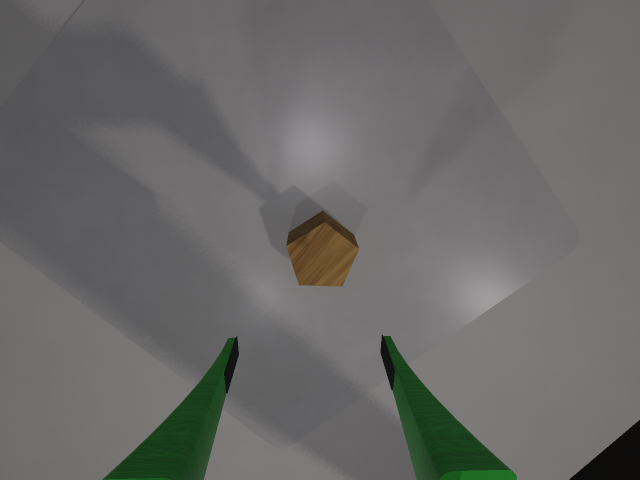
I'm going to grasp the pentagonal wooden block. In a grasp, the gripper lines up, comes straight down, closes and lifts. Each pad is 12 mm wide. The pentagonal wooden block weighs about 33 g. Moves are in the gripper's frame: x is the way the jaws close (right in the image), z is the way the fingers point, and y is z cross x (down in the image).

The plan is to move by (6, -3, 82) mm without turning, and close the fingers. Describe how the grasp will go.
It's held firmly, and lifts cleanly.

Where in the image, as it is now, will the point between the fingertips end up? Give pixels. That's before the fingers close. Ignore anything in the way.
(317, 276)

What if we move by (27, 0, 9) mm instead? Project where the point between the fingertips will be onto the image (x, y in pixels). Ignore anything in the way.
(354, 334)

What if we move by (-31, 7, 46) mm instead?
(265, 312)

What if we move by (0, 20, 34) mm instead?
(310, 337)

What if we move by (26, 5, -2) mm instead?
(354, 354)

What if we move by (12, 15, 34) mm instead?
(327, 331)

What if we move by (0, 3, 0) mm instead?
(310, 349)

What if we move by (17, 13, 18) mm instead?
(335, 343)
